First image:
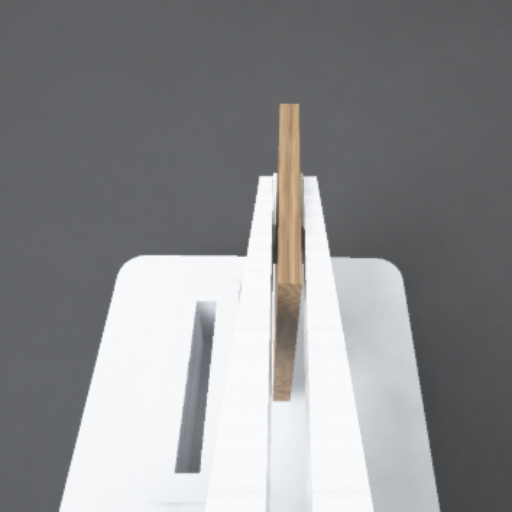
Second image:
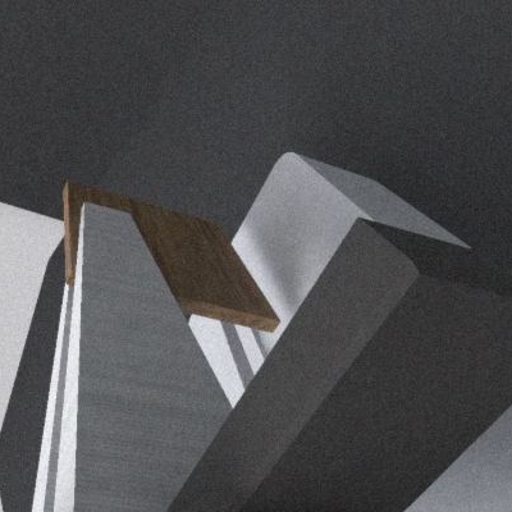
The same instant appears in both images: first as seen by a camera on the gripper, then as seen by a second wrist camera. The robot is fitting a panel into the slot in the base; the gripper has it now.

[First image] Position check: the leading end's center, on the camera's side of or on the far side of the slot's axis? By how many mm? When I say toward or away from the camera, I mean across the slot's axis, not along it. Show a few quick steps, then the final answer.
The first image: leading end at (282, 316), slot at (198, 377)
The second image: leading end at (241, 270), slot at (241, 362)
Let g be the gap along the axis, d the offset away from the first image's camera, and s the offset to the right in the first image
s ≈ 25.1 mm
In the first image it looks 11.3 mm out along the axis: 0.48 g + 0.87 d - 0.12 s = 11.3
In the second image it looks 3.2 mm out along the axis: 0.86 g + 0.41 d - 0.3 s = 3.2
Solving: g = 6.3 mm, d = 13.0 mm
So: 13.0 mm to the far side
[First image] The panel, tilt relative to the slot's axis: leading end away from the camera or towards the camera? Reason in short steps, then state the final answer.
Leading end at (282, 316)
50 mm back along its center line: (288, 216)
If it were straight, that would be at (284, 200)
The difference has a component of 15.9 px towards the camera
At about 3.14 px/mm, that's 15.9 / 3.14 = 5.1 mm
Its tail end leans asin(5.1 / 50) = 6° that way, so its leading end points away from the camera
So: away
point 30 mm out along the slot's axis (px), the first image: (188, 318)
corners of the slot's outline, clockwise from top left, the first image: (197, 299), (217, 300), (199, 472), (174, 472)
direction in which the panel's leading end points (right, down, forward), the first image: [-0.03, 0.65, 0.76]
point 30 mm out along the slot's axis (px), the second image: (155, 338)
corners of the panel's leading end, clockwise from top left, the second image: (218, 223), (281, 321), (273, 333), (213, 233)
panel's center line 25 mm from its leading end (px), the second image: (175, 252)
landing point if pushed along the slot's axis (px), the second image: (257, 274)
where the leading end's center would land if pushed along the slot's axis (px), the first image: (281, 327)
